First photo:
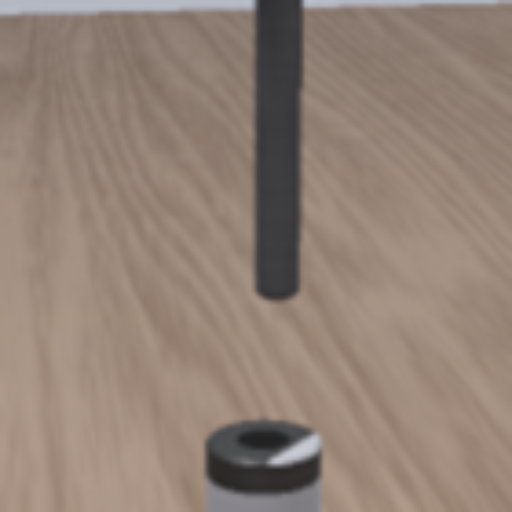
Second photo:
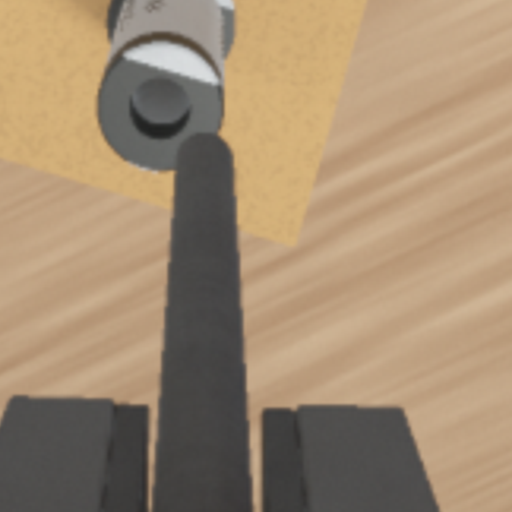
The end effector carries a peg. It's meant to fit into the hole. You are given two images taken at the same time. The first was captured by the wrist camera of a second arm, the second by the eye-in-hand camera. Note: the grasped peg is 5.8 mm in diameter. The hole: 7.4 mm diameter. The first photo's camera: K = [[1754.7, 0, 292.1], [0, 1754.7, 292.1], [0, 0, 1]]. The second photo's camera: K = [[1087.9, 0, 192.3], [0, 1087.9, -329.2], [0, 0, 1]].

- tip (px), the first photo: [276, 296]
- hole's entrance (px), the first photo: [263, 439]
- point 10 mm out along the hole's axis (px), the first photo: [263, 368]
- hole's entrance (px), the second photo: [160, 108]
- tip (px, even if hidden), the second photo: [204, 158]
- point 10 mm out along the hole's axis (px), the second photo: [155, 144]
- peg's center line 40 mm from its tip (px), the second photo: [202, 427]
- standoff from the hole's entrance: 21.8 mm
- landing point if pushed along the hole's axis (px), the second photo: [206, 78]
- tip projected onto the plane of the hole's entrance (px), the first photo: [277, 457]
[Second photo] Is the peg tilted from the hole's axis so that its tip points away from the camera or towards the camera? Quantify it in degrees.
away, 1°
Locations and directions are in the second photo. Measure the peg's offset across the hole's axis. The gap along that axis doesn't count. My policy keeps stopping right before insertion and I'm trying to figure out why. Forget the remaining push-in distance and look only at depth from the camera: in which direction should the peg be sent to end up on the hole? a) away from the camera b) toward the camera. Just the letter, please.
a
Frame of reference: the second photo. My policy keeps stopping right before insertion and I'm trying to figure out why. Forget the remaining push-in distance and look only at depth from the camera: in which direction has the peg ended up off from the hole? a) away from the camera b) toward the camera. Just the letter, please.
b
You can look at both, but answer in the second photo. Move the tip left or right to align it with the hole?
left
